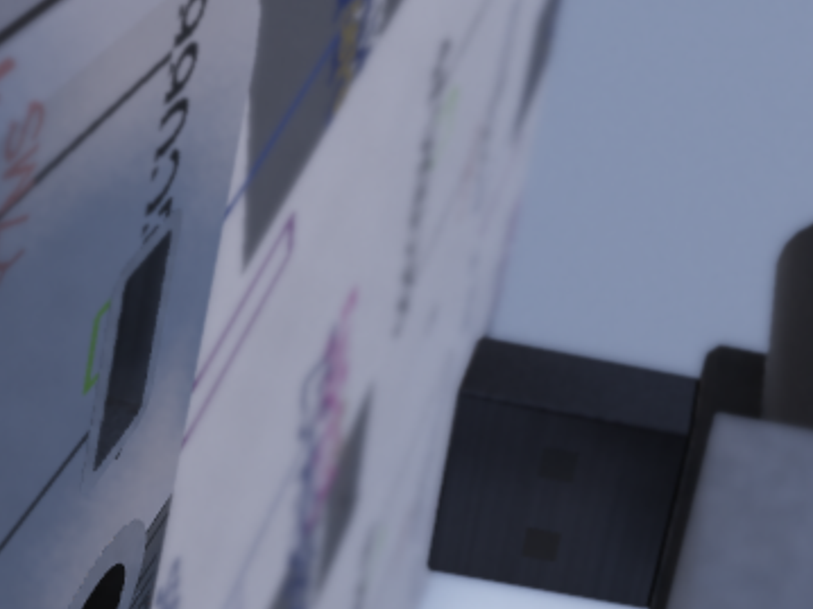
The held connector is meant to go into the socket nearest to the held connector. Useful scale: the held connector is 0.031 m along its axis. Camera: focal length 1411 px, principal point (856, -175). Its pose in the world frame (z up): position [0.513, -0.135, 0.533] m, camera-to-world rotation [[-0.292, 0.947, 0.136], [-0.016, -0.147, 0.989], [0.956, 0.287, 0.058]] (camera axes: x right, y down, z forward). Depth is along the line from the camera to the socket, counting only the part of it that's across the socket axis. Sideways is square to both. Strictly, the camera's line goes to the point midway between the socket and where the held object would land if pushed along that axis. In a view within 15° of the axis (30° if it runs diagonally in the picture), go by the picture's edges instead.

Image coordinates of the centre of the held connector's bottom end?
(451, 452)
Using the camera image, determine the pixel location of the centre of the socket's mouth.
(132, 349)
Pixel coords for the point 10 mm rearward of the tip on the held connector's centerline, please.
(638, 487)
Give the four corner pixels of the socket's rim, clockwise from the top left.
(172, 224), (140, 409), (91, 476), (122, 282)
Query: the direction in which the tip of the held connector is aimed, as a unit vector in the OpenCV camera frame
[-0.97, -0.22, -0.07]
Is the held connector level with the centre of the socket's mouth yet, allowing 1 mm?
No
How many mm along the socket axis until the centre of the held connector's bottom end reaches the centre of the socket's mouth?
17.4 mm
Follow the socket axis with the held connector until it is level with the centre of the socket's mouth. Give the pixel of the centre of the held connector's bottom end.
(125, 364)
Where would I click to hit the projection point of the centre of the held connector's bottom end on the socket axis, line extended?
(456, 437)
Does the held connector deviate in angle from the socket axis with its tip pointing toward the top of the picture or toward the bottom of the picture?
Down
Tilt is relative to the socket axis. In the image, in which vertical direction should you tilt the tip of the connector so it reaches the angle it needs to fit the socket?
Up
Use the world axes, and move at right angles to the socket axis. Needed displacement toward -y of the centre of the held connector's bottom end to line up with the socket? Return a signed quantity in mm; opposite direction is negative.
-0.4
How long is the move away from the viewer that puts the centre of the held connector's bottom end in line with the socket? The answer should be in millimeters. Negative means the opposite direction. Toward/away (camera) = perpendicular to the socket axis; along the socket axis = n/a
0.0
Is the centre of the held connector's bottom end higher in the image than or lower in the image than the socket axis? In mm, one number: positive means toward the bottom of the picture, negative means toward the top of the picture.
0.8
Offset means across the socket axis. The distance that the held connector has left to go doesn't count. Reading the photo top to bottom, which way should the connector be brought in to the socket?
Toward the top
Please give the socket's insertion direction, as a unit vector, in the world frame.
[0.00, 0.00, -1.00]
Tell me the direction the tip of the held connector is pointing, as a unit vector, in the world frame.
[0.07, -0.02, -1.00]
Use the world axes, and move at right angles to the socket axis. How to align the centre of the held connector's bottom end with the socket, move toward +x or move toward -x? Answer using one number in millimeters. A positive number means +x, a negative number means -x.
-0.6
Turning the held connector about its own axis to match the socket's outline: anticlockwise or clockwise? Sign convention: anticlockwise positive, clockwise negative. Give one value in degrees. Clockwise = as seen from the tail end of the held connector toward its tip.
0.0
